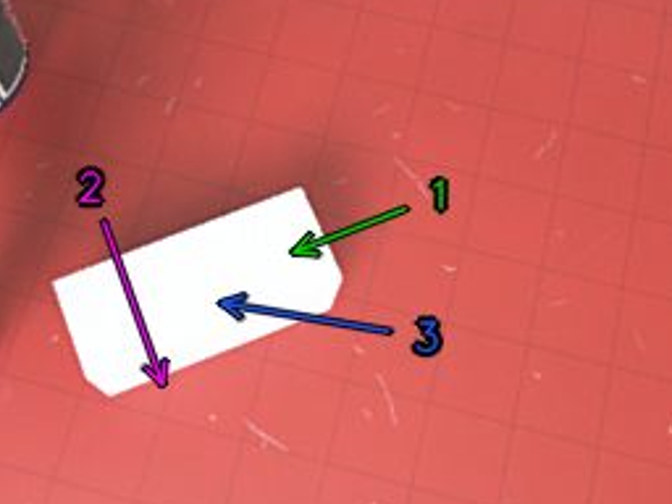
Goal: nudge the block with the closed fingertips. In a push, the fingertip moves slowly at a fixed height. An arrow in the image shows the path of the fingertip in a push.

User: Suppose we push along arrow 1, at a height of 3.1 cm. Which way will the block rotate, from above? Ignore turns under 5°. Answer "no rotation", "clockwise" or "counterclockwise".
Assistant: no rotation
